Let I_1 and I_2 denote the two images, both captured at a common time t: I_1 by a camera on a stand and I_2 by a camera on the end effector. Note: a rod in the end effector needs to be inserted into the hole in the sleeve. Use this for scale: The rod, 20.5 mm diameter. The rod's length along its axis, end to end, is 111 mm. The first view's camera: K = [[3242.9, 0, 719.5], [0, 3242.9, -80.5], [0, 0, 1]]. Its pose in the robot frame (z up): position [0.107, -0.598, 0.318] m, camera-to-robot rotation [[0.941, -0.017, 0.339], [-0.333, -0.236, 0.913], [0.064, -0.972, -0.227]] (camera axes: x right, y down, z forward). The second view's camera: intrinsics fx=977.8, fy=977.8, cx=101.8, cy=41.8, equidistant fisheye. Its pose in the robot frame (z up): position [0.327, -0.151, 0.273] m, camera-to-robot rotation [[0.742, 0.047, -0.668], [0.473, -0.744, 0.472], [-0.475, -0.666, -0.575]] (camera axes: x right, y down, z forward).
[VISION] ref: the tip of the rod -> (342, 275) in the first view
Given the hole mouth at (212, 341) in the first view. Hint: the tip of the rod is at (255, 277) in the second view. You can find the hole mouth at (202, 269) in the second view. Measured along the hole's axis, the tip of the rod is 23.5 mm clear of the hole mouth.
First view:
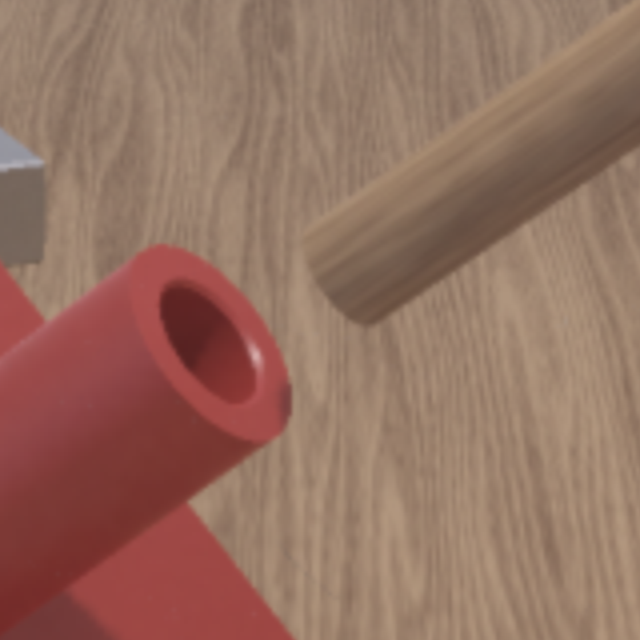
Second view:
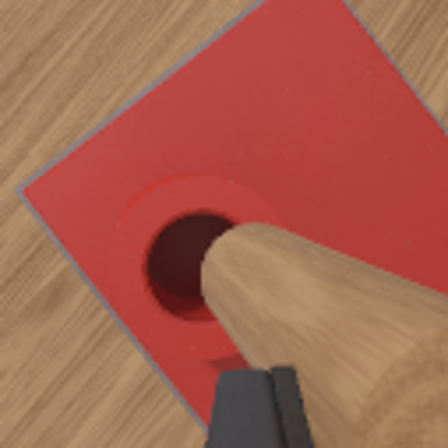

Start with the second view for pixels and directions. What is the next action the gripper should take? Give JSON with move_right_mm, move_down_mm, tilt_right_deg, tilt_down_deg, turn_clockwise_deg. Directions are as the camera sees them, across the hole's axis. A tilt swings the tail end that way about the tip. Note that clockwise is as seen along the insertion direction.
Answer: {"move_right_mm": -8.1, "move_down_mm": 0.7, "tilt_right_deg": -2, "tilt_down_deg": -1, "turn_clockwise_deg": 0}
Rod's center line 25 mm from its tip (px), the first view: (454, 197)
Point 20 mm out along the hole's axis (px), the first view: (298, 278)
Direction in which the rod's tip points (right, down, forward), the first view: [-0.79, 0.55, 0.27]
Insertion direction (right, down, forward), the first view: [-0.77, 0.57, 0.29]
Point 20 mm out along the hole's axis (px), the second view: (210, 279)
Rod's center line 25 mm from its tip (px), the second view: (279, 296)
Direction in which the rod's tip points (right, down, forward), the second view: [0.00, 0.11, 0.99]
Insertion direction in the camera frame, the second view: [0.03, 0.13, 0.99]
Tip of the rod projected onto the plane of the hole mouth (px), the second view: (241, 265)
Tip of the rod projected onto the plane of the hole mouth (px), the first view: (242, 348)

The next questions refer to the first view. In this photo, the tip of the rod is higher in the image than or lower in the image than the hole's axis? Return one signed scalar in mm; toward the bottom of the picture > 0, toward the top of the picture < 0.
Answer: +3.9

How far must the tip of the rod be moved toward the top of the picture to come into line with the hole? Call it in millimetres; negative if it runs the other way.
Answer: +3.9
